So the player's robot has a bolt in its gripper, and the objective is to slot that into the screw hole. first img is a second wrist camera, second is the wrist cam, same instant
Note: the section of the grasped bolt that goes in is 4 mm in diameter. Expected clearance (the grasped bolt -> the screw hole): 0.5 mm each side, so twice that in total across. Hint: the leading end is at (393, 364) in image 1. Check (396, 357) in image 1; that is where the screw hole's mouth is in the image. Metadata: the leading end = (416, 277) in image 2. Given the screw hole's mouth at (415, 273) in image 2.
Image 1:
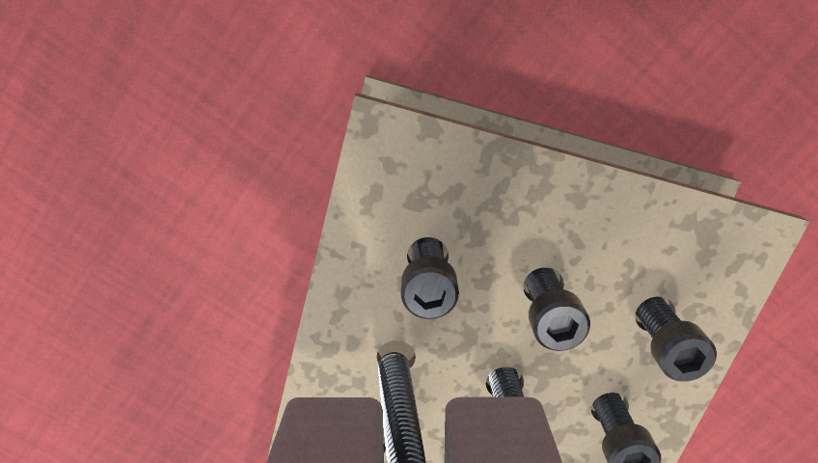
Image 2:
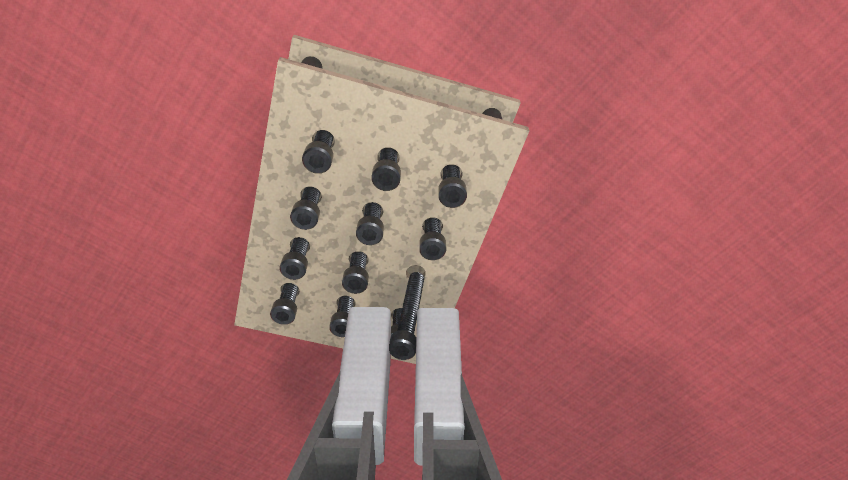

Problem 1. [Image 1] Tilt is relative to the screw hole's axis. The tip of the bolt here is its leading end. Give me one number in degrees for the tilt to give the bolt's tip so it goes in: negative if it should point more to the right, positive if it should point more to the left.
-6°
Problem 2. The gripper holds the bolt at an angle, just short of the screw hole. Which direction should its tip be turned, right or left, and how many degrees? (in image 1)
Right, 6 degrees
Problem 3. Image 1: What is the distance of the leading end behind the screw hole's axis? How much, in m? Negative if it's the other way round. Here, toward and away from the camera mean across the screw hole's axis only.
-0.0001
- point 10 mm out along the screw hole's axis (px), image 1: (393, 406)
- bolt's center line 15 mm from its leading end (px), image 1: (404, 446)
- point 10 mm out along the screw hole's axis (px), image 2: (414, 298)
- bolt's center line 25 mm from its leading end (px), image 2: (402, 348)
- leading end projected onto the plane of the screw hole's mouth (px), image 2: (416, 273)
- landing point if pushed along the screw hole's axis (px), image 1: (393, 356)
